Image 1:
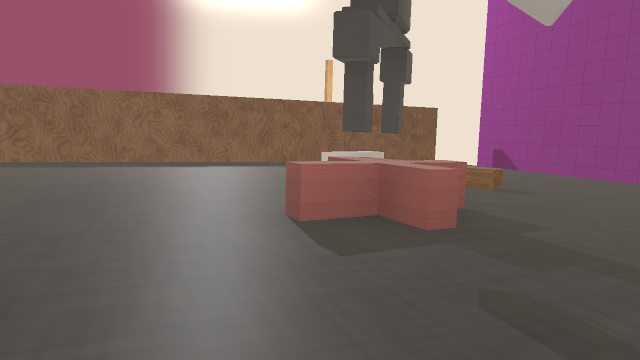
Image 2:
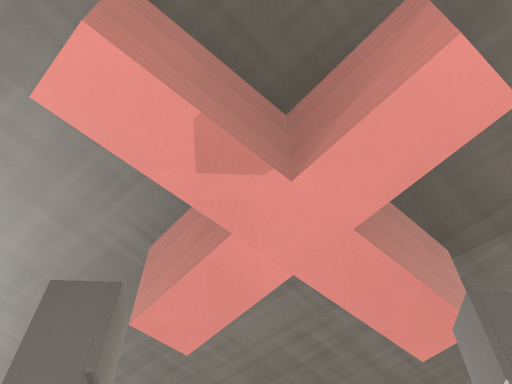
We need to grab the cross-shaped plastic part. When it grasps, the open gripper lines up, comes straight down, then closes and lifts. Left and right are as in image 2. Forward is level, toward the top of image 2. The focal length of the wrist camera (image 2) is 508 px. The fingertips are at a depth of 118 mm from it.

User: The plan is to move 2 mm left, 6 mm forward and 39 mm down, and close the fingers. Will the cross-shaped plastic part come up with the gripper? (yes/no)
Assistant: yes

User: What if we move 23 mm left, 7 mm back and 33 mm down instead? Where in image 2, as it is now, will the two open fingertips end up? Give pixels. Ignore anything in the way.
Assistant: (76, 230) and (340, 236)
